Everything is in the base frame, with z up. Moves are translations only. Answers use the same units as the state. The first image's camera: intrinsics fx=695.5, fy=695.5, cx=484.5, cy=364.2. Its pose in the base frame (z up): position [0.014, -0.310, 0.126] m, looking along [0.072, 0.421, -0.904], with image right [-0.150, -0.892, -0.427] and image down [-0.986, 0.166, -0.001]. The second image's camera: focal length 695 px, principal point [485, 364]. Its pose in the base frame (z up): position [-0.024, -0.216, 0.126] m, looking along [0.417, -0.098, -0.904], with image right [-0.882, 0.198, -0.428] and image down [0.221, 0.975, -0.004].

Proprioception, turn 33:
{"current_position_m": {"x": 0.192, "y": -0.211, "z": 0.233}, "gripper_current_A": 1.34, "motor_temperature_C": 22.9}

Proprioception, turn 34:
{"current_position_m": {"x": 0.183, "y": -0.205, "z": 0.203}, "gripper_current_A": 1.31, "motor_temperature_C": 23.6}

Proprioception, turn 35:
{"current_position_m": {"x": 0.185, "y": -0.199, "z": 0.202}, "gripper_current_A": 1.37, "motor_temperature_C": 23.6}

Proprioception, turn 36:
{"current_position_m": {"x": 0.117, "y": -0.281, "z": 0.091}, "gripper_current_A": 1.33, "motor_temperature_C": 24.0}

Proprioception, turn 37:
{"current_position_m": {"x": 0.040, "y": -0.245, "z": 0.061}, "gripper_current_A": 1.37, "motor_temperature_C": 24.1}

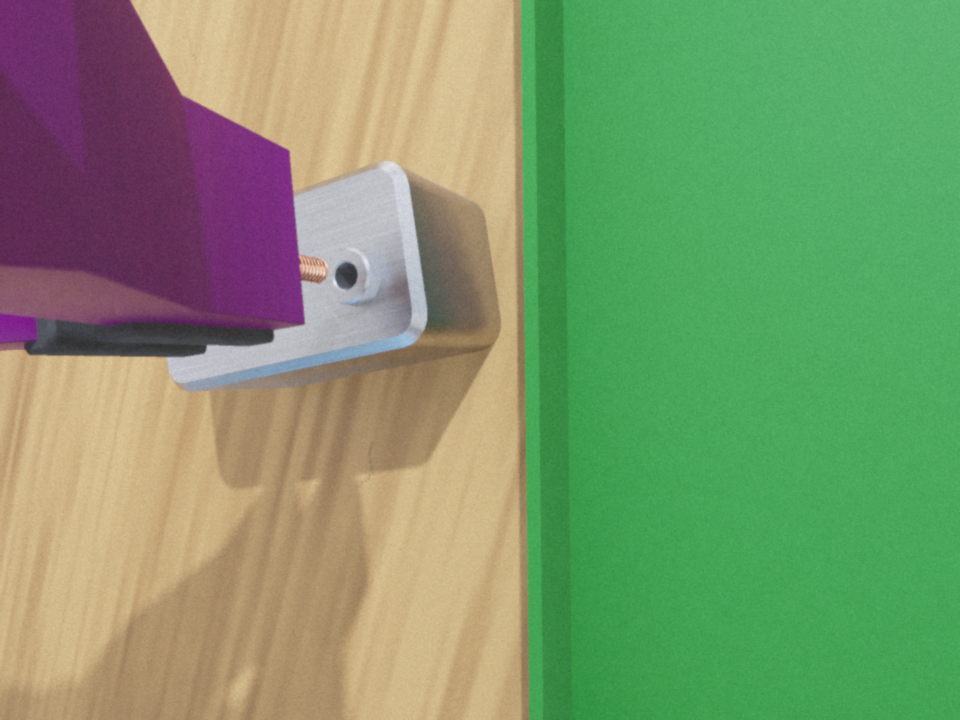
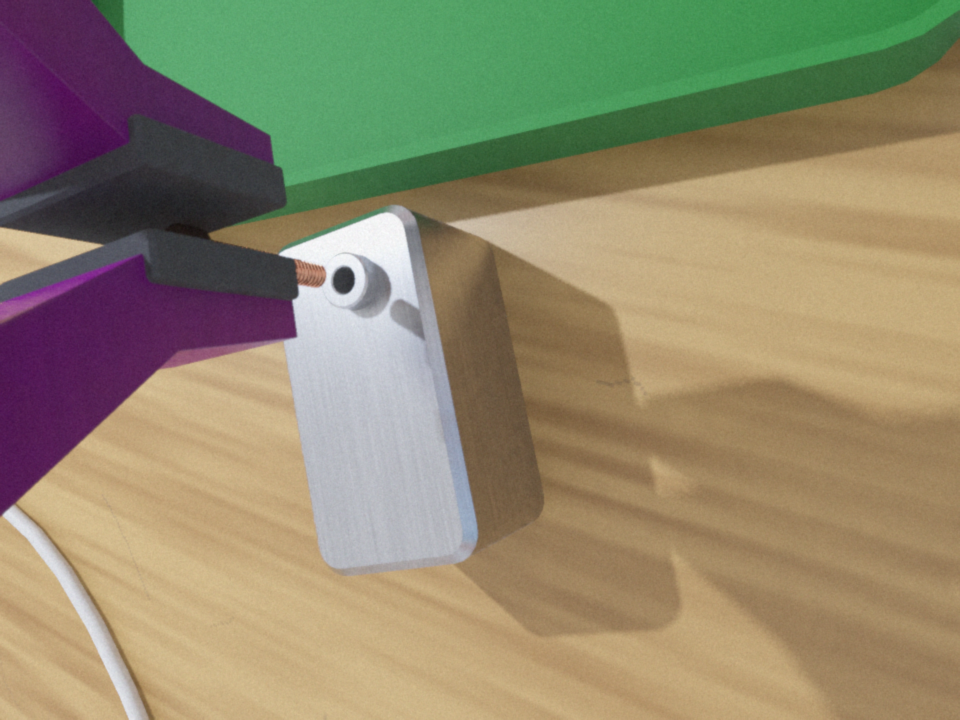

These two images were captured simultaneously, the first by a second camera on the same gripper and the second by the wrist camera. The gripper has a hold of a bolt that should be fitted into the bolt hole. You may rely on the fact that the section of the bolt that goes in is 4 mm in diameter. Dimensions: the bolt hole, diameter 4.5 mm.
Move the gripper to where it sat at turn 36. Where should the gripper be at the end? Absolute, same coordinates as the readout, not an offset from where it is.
{"x": 0.117, "y": -0.281, "z": 0.091}

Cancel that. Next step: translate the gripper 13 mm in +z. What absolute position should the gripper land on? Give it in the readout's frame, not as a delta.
{"x": 0.040, "y": -0.245, "z": 0.074}
